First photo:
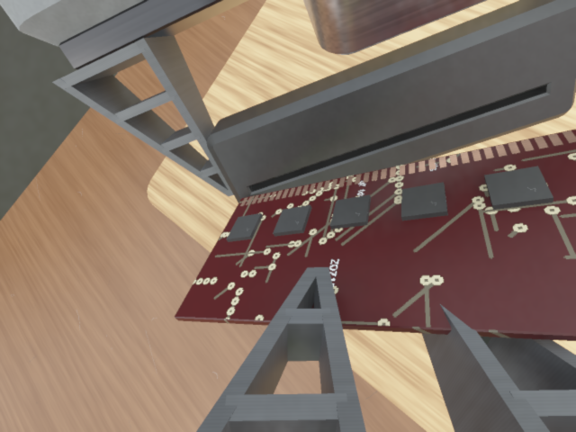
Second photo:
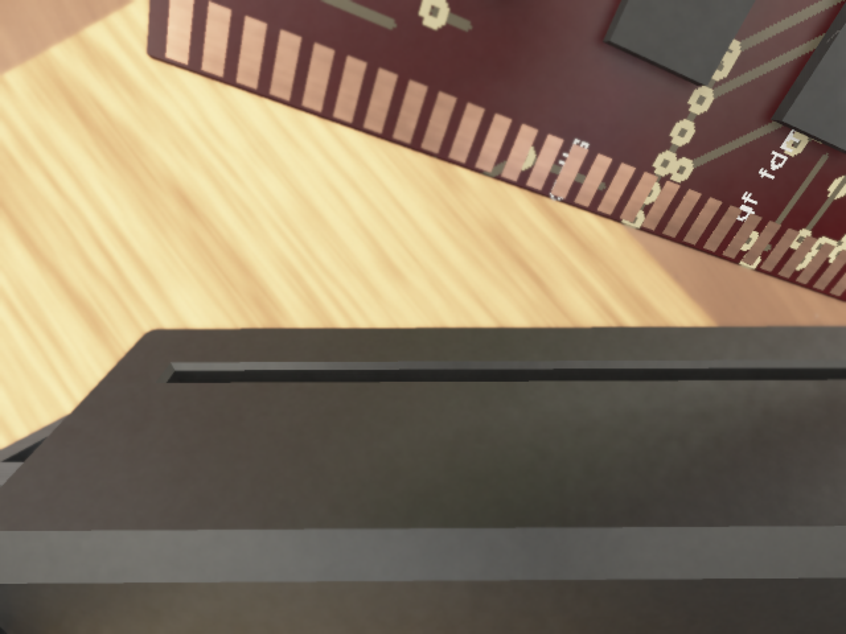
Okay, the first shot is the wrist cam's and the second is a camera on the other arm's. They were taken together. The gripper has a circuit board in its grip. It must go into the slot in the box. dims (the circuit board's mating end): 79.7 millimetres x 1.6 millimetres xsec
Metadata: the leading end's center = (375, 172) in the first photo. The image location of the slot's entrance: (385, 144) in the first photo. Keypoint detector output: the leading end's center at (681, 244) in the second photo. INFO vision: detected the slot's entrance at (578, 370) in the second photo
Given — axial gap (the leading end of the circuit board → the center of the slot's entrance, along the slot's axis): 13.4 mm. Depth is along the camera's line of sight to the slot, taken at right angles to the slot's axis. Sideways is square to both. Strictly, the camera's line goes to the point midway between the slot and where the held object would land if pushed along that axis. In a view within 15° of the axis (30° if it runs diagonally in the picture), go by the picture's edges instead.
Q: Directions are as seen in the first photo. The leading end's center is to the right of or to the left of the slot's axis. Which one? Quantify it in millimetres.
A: Left, 5.6 mm

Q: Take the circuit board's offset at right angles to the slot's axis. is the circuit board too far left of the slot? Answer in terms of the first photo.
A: yes

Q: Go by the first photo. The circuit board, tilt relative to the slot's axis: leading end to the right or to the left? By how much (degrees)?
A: Right, 16°

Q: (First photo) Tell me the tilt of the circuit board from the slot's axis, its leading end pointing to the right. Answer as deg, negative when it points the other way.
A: 16

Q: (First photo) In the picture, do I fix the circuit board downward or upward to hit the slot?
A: Fix it upward in the picture.

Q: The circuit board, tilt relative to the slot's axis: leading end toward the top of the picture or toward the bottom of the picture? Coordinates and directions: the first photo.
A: Up

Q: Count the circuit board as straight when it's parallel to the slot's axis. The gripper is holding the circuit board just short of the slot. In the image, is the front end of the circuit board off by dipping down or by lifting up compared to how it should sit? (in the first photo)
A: up

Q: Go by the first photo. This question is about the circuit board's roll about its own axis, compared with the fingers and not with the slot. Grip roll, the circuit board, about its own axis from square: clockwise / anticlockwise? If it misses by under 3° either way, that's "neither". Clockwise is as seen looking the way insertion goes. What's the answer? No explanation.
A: Anticlockwise

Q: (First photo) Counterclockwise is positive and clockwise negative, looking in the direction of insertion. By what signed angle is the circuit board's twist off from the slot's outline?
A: +4°

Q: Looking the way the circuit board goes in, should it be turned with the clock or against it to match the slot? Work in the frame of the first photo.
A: With it

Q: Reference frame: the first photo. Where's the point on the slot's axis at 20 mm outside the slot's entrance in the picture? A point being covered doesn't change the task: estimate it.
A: (410, 178)

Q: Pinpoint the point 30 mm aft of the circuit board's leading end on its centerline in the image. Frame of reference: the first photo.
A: (362, 279)

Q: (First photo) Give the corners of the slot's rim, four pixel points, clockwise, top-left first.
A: (253, 186), (542, 87), (541, 95), (255, 191)

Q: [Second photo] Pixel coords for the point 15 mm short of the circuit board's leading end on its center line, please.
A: (809, 41)

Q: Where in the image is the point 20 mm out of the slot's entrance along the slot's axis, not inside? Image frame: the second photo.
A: (627, 160)

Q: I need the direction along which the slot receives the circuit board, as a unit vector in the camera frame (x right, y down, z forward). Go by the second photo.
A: [0.00, 0.85, 0.53]

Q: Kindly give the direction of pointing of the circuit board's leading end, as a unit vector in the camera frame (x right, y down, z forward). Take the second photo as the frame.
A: [-0.33, 0.85, 0.42]

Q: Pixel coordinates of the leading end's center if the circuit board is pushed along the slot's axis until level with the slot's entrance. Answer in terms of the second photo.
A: (639, 372)

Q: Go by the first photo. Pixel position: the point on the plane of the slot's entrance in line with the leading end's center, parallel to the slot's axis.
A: (363, 150)
